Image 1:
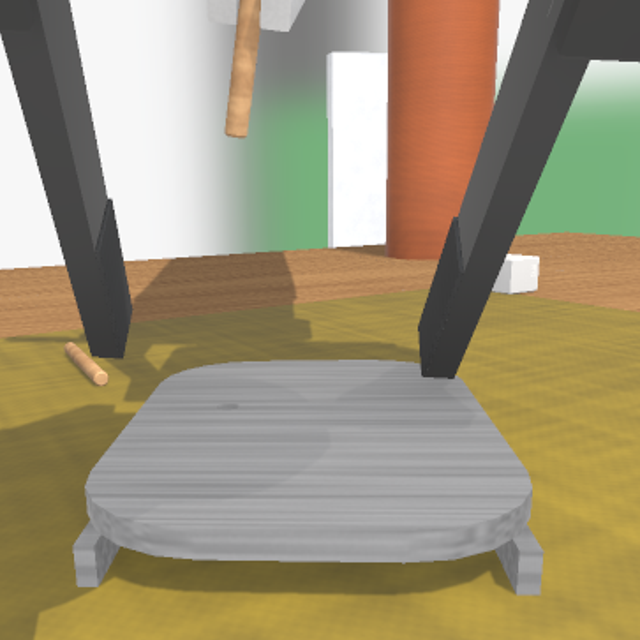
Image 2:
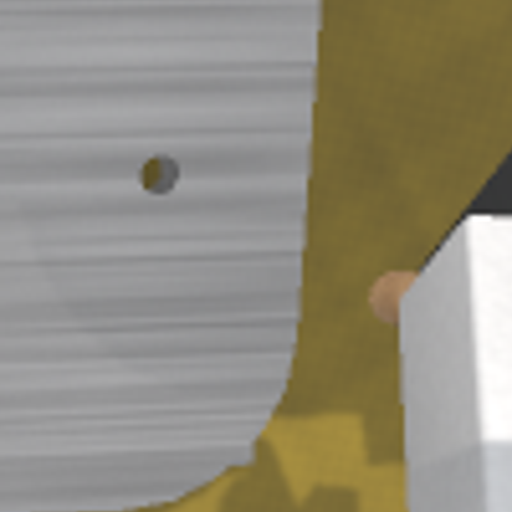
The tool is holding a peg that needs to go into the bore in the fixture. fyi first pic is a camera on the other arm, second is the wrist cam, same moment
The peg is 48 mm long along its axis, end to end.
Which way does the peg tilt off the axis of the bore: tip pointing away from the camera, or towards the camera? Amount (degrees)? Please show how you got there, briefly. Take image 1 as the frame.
If it were straight, the peg would be seen about 93° from end-on
It's seen about 86° from end-on
Its tail end leans 93 - 86 = 7° towards the camera, so its tip points away from the camera
Answer: 7° away
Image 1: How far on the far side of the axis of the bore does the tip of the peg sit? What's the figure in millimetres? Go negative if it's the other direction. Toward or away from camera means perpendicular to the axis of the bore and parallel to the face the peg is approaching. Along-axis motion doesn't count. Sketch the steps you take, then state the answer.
Image 1: tip at [235, 137], bore at [228, 406]
Image 2: tip at [394, 297], bore at [159, 175]
Let g be the gap along the axis, d the offset away from image 1's camera, and s the offset to the right in image 1
s ≈ 3.5 mm
In image 1 it looks 50.0 mm out along the axis: 0.96 g + 0.28 d = 50.0
In image 2 it looks 5.7 mm across the axis (down is positive): 0.94 d + 0.33 s = 5.7
Solving: g = 50.7 mm, d = 4.8 mm
Answer: +4.8
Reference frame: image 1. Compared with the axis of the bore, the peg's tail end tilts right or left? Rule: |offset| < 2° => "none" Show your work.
Tip at [235, 137]
20 mm back along its center line: [249, 17]
If it were straight, that would be at [231, 18]
The difference has a component of 18.3 px right
At about 5.65 px/mm, that's 18.3 / 5.65 = 3.2 mm
Its tail end leans asin(3.2 / 20) = 9° that way, so its tip points left
Answer: Right
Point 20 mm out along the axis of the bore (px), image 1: [223, 306]
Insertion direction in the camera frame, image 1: [0.04, 0.96, 0.28]
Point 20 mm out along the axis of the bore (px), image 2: [247, 193]
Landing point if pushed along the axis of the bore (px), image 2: [132, 222]
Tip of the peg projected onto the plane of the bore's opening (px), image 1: [245, 399]
